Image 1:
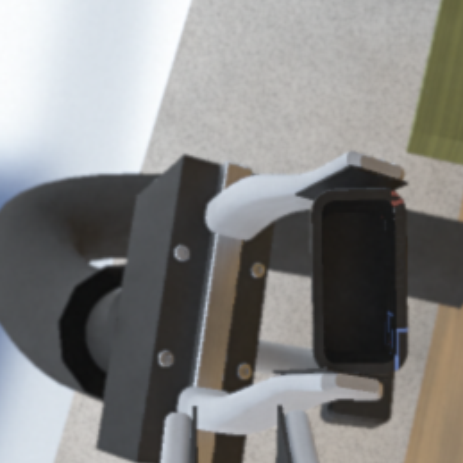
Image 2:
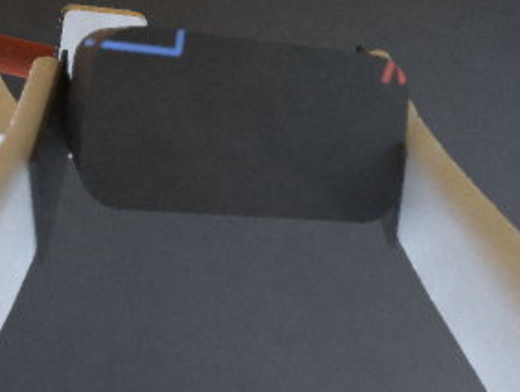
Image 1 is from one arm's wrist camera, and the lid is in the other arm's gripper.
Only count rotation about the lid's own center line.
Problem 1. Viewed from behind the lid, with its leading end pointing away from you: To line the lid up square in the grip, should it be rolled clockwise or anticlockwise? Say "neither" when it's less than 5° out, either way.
Anticlockwise
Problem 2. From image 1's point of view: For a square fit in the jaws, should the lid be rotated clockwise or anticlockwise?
Clockwise
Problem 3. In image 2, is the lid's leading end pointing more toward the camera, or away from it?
Away
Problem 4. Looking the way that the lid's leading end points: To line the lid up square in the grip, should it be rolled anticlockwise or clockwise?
Anticlockwise
